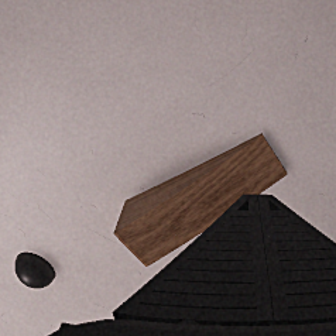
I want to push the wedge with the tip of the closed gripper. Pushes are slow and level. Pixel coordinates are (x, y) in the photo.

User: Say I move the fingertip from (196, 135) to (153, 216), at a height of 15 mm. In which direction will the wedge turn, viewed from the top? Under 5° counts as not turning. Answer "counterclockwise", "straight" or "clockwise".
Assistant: counterclockwise
